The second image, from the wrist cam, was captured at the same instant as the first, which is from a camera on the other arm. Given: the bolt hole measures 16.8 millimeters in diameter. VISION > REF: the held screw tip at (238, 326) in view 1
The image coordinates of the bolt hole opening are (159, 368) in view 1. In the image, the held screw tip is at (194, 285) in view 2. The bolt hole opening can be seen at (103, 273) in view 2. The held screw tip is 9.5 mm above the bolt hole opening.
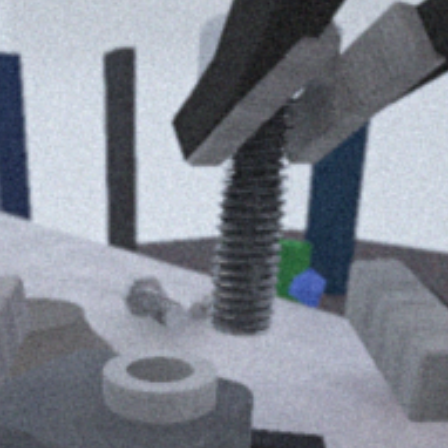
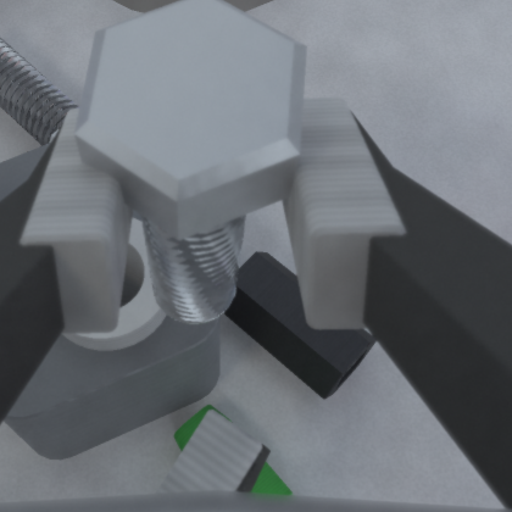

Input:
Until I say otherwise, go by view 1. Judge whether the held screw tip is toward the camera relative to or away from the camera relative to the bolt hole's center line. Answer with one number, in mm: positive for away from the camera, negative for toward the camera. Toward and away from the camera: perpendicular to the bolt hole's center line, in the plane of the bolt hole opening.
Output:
6.1

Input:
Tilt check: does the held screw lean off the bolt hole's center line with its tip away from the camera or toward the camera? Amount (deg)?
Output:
away, 1°

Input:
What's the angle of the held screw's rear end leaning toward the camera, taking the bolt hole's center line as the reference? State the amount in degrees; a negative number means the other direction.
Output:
1

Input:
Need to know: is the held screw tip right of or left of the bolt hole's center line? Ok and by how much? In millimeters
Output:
right, 18.9 mm

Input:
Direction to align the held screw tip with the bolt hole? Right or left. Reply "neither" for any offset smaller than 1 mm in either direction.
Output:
left

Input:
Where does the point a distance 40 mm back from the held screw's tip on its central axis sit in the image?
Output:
(257, 154)

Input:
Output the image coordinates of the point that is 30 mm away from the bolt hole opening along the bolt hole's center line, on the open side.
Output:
(161, 246)

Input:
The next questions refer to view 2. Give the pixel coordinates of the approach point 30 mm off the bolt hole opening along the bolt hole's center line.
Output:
(81, 203)

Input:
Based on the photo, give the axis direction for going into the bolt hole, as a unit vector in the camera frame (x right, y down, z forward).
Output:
[0.10, 0.47, 0.88]

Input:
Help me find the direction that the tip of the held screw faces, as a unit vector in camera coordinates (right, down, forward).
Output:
[0.07, 0.44, 0.90]

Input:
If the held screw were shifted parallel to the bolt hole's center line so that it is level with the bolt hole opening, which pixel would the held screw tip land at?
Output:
(195, 303)

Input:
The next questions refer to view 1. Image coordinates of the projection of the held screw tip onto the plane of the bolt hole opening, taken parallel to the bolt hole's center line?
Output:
(236, 363)

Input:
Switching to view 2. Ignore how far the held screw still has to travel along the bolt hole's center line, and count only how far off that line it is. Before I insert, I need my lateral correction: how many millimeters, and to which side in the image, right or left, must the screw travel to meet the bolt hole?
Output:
16.8 mm, left

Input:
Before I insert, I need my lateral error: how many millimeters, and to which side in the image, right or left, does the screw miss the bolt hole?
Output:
16.8 mm, right
